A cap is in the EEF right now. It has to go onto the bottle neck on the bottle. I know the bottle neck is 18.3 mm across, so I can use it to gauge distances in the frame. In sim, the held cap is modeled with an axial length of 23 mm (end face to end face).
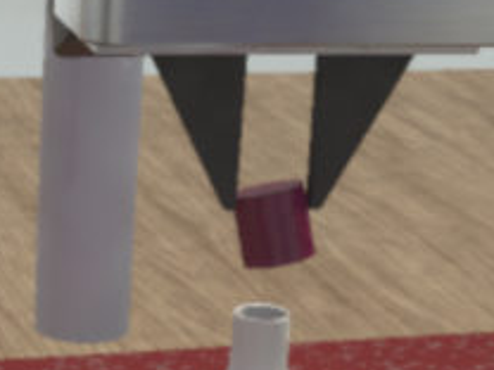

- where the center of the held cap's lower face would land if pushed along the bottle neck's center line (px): [275, 313]

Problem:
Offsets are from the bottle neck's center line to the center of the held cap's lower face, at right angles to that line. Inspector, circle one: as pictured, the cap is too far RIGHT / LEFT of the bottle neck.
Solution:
Right
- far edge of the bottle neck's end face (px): [263, 304]
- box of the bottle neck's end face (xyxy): [233, 303, 290, 321]
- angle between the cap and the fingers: 15°
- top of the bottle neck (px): [262, 312]

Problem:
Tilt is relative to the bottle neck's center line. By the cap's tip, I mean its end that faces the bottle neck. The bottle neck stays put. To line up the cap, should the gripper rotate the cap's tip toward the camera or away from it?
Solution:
Rotate the tip 5° away from the camera.
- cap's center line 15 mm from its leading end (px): [271, 213]
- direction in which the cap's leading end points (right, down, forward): [0.20, 0.94, 0.28]

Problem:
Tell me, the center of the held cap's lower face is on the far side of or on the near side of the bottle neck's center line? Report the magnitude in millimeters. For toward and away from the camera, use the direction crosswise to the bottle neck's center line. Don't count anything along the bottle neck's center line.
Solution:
Hard to tell from this view: probably between 2.0 mm to the near side and 9.0 mm to the far side. I'd look again from closer, or from another side.
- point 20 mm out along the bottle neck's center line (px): [266, 252]

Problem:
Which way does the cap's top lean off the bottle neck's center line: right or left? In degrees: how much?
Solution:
14° left

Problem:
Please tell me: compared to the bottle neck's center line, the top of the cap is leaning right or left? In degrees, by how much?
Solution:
14° left
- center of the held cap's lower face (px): [279, 260]
